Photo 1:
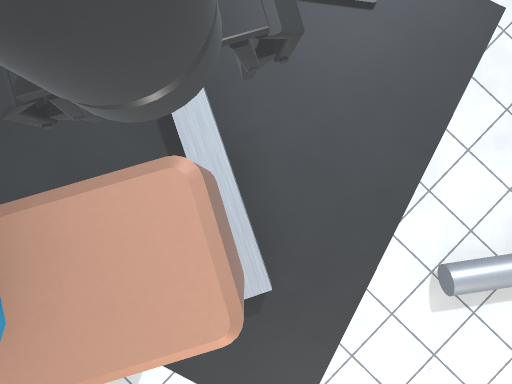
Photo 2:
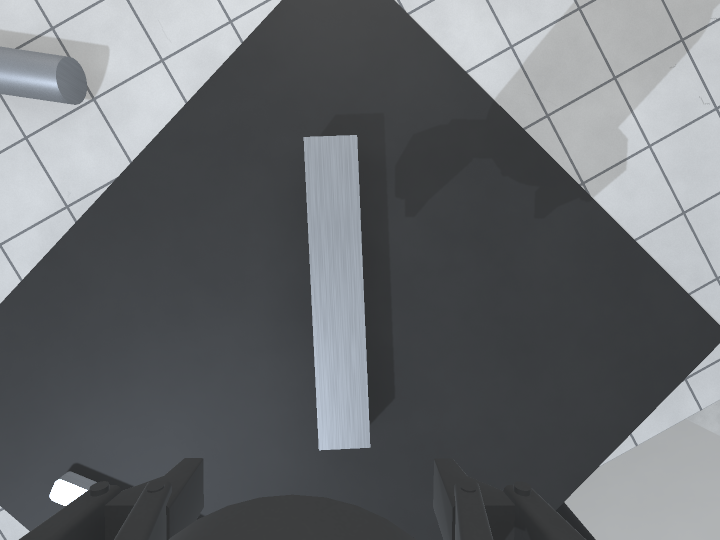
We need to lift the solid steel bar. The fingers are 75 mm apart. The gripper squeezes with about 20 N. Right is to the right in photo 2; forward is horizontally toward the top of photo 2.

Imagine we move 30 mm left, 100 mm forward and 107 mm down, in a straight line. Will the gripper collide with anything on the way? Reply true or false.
false
